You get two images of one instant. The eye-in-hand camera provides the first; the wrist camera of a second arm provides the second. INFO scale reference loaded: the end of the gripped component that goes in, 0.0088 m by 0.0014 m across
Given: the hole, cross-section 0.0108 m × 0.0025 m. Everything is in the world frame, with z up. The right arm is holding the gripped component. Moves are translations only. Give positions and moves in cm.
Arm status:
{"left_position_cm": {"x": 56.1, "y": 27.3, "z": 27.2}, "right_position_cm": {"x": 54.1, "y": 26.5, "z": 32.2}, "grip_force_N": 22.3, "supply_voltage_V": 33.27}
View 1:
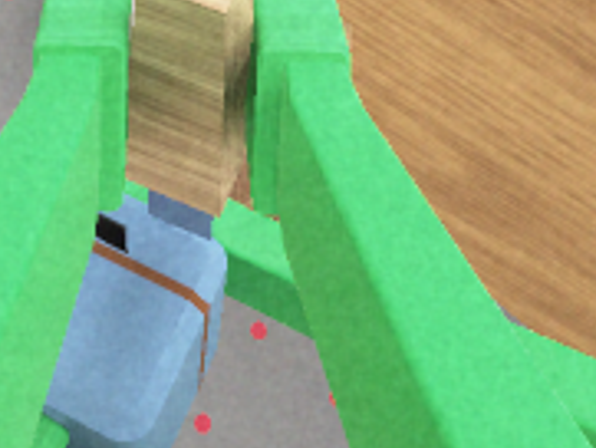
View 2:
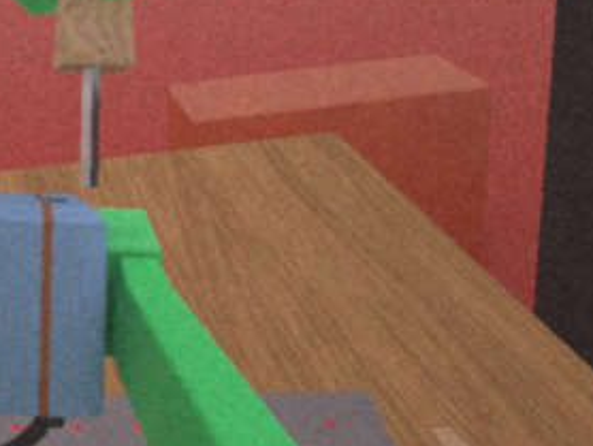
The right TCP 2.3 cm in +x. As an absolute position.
{"x": 56.4, "y": 26.5, "z": 32.2}
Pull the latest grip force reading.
22.3 N
